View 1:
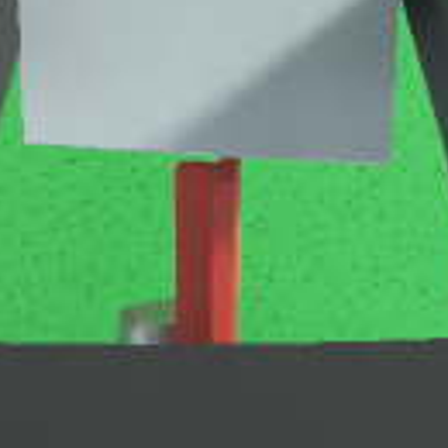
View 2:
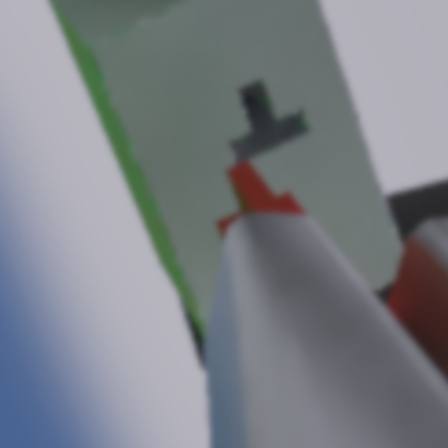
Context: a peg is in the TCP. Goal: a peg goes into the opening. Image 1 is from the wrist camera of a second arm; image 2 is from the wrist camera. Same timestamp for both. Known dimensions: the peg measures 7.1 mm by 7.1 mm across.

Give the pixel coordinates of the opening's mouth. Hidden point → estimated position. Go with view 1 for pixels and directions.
(172, 122)
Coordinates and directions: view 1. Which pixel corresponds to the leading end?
(207, 163)
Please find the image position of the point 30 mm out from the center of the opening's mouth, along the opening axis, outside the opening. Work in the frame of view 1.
(175, 355)
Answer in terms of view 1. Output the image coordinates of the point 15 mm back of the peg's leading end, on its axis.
(206, 277)
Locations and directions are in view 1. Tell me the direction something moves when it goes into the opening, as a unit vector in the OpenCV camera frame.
[0.00, -0.96, -0.28]
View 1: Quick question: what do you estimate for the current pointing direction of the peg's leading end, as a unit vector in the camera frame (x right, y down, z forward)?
[0.01, -0.95, -0.30]
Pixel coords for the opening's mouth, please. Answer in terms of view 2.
(261, 117)
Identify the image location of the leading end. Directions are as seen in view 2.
(246, 194)
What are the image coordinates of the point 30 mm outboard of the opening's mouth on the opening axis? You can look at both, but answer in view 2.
(387, 254)
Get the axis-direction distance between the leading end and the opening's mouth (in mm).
7
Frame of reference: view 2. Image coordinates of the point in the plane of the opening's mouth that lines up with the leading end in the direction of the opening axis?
(224, 166)
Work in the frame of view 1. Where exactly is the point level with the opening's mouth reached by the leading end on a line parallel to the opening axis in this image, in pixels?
(207, 107)
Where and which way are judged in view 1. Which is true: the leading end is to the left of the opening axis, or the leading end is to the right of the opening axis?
Right
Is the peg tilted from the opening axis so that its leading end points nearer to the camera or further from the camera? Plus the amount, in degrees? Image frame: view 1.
1° nearer
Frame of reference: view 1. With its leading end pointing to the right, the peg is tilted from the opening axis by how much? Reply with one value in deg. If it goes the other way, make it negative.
0
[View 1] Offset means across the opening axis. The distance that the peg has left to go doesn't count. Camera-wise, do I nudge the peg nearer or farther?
nearer
